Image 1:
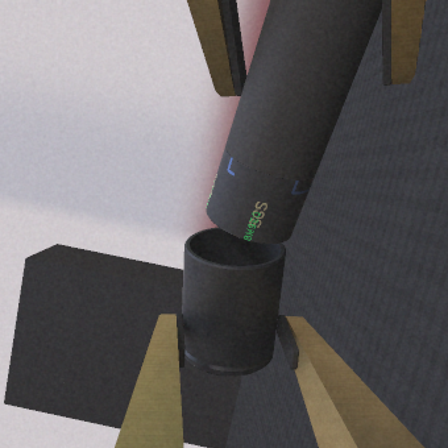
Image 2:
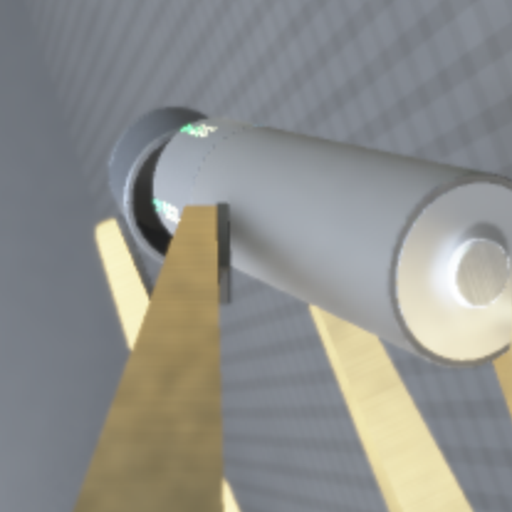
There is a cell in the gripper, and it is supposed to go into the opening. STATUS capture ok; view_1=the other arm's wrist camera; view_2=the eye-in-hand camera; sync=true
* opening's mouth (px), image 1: (235, 245)
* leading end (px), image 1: (248, 222)
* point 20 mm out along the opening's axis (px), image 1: (241, 163)
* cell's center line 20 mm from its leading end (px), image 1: (276, 142)
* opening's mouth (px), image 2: (198, 199)
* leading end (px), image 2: (214, 184)
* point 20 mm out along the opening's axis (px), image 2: (219, 223)
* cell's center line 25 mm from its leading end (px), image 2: (285, 207)
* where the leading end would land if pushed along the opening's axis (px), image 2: (209, 178)
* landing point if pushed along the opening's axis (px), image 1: (246, 241)

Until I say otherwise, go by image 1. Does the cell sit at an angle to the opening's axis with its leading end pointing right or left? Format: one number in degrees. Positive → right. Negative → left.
-13

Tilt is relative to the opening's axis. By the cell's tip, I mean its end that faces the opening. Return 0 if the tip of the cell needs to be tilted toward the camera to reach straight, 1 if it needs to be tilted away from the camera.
0

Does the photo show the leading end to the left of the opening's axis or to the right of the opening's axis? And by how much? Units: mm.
2.6 mm right

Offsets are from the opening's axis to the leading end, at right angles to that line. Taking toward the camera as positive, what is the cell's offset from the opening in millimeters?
-2.8 mm

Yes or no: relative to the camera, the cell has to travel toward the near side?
Yes

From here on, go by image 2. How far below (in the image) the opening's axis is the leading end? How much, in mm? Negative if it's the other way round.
-3.3

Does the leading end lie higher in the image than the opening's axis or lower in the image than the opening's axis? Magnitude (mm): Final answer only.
3.3 mm higher
